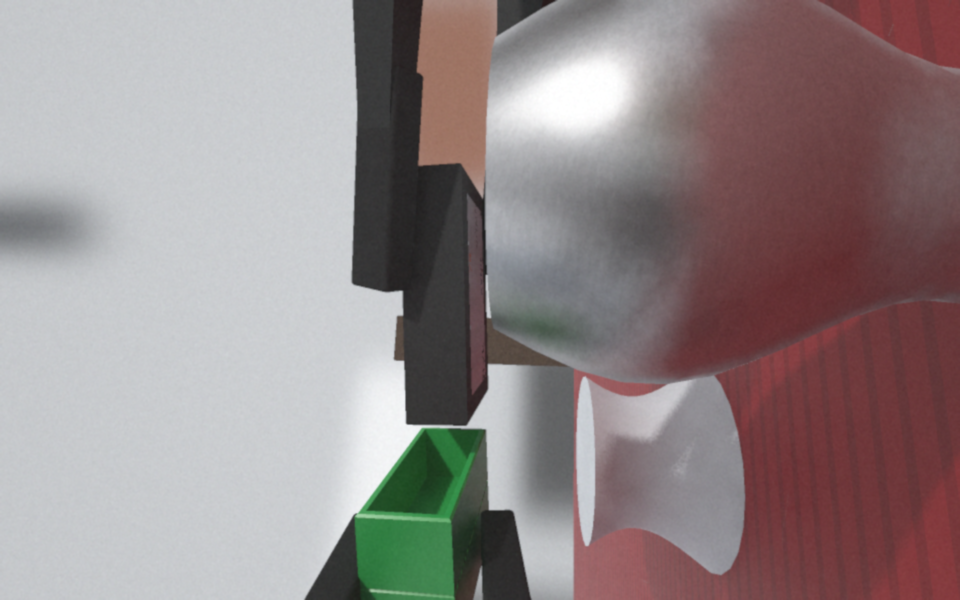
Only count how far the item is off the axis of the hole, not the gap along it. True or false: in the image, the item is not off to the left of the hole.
True

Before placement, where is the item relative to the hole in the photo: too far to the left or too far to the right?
It's too far to the right.

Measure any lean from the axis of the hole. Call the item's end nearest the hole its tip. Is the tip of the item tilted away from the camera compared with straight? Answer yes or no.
no

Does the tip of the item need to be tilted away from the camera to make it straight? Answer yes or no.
yes

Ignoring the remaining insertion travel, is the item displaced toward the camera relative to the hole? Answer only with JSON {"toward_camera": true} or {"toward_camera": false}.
{"toward_camera": false}

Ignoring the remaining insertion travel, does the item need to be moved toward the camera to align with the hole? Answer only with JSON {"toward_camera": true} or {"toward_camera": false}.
{"toward_camera": true}

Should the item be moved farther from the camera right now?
No
